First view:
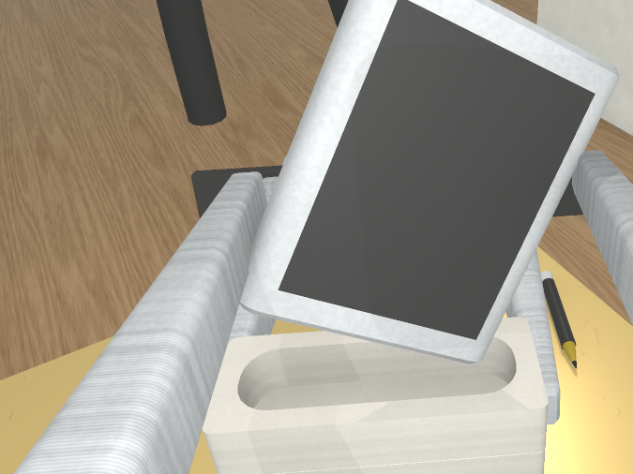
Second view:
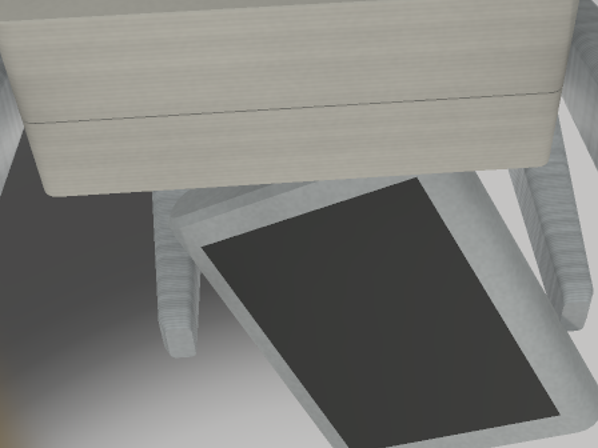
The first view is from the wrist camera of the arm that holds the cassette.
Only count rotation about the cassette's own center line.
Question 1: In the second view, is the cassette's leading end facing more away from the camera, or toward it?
toward
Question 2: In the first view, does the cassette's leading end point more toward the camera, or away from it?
away
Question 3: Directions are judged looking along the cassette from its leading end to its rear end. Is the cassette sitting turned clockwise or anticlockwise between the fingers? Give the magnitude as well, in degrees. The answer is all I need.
19° clockwise
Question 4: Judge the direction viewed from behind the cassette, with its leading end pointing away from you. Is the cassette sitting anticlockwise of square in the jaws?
yes
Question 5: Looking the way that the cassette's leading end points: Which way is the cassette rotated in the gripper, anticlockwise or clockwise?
anticlockwise
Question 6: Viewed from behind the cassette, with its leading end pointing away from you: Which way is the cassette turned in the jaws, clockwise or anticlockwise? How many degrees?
19° anticlockwise
